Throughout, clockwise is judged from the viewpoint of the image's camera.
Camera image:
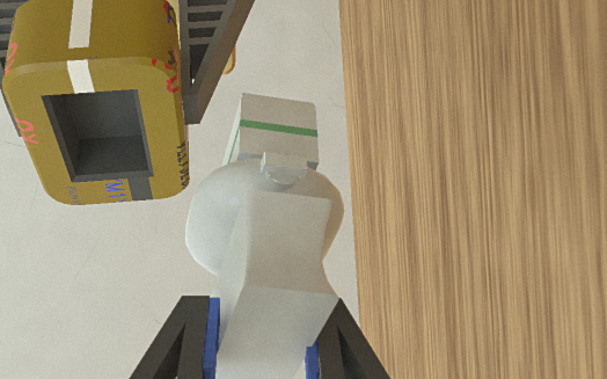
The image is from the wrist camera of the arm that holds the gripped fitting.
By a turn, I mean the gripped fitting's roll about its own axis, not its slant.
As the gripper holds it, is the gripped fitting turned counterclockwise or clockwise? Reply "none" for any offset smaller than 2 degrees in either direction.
Clockwise
